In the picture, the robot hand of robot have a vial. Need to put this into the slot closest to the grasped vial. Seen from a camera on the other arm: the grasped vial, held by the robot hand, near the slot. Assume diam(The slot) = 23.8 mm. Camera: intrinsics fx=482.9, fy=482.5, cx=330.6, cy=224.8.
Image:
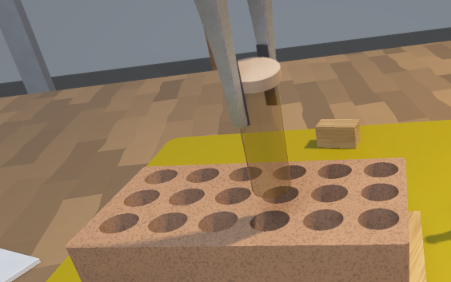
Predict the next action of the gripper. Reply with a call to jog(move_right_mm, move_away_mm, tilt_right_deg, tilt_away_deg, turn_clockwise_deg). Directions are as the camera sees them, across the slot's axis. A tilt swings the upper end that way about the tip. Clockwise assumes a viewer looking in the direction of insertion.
jog(-4.5, -1.1, 0, 10, 0)
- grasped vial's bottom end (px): [271, 187]
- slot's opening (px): [269, 220]
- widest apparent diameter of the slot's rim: 40 px
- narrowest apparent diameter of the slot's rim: 20 px
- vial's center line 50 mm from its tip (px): [258, 109]
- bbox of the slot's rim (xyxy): [250, 210, 289, 231]
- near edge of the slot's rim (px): [271, 230]
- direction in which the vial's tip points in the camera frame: [0.05, 0.74, 0.67]
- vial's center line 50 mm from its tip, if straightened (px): [257, 102]
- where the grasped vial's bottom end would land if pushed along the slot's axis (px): [277, 218]
